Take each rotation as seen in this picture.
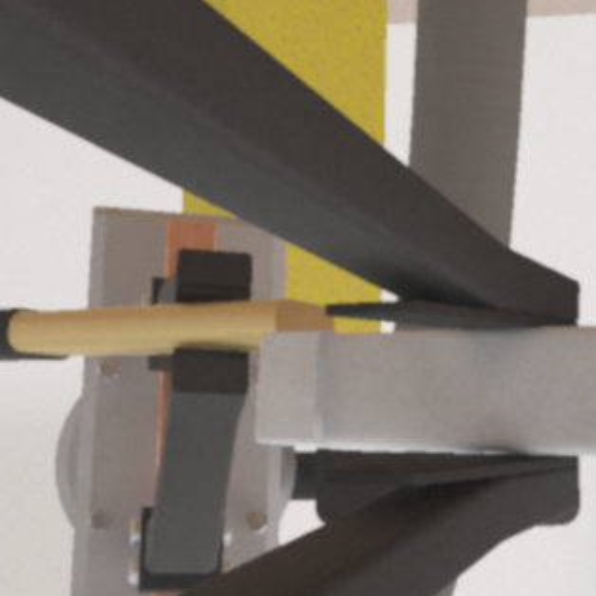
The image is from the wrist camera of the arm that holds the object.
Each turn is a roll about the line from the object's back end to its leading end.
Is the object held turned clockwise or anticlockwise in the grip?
Clockwise

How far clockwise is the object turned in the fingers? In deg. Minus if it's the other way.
5
